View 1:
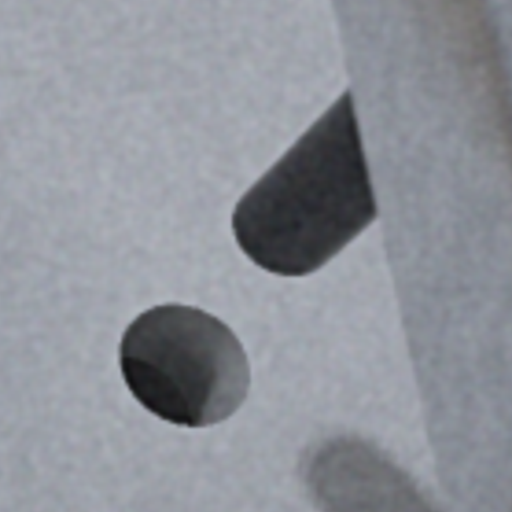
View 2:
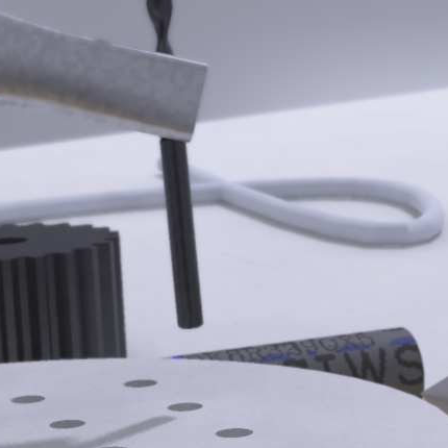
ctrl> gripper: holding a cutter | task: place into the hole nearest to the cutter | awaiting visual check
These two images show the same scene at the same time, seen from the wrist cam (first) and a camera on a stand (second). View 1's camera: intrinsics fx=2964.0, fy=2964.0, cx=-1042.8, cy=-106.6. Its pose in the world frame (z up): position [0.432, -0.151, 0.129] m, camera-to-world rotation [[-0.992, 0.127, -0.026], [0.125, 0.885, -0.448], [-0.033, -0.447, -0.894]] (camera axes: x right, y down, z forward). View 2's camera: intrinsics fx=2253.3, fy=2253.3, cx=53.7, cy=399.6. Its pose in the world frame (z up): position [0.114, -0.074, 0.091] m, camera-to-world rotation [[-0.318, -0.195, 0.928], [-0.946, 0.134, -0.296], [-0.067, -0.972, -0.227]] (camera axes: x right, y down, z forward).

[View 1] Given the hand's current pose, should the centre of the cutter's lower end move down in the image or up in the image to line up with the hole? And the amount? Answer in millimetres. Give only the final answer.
1 mm down
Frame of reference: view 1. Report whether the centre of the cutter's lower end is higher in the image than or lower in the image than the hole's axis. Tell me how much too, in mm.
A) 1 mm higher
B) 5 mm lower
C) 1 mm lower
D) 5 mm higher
A
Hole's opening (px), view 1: [184, 364]
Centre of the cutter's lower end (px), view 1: [281, 231]
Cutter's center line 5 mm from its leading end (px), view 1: [331, 184]
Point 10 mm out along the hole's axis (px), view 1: [282, 276]
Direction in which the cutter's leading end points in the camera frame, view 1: [0.07, 0.42, 0.91]
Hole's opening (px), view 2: [184, 406]
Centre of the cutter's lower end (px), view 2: [190, 327]
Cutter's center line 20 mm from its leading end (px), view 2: [176, 176]
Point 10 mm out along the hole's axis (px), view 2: [180, 333]
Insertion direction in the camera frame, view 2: [0.07, 0.97, 0.23]
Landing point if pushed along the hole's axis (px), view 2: [195, 405]
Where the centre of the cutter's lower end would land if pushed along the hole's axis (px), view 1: [177, 329]
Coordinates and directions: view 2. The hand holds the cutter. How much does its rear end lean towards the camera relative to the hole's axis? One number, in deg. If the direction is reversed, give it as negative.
-2
